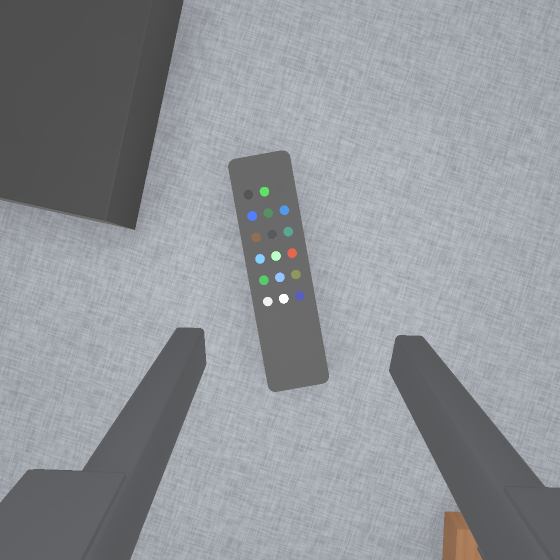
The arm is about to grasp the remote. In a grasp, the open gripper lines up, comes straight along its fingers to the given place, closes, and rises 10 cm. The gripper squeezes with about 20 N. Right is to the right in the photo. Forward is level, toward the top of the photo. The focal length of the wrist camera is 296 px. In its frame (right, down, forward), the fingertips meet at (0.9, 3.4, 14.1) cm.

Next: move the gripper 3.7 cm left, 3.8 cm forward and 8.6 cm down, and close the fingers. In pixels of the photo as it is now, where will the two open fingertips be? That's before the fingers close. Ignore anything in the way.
(184, 270) and (301, 274)

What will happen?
A finger hits the remote on the way in.
